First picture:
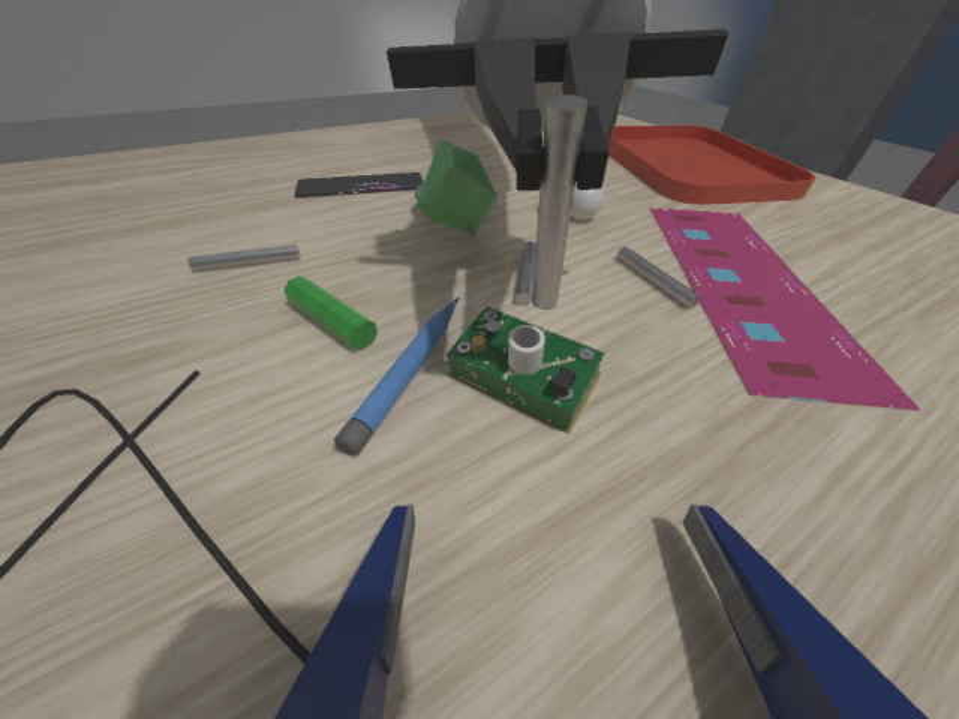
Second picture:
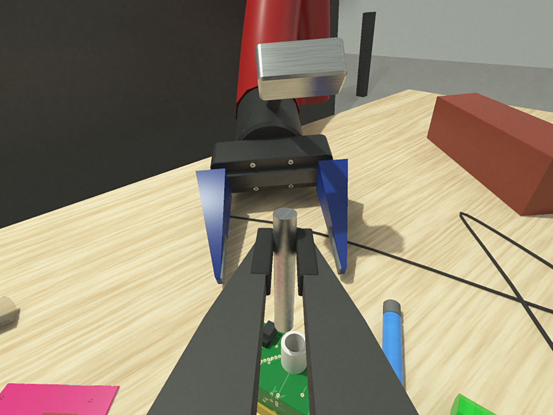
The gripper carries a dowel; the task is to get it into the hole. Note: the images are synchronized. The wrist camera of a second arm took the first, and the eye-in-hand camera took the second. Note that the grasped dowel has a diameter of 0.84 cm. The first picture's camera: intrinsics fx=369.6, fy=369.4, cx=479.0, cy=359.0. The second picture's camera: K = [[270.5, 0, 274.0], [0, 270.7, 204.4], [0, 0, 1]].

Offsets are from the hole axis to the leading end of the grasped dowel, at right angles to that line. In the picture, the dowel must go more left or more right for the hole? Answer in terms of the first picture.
More left
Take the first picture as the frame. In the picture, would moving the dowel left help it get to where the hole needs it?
Yes
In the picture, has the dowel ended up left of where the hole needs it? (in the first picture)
No
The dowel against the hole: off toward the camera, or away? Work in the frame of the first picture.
away
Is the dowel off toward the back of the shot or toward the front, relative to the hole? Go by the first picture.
Toward the back
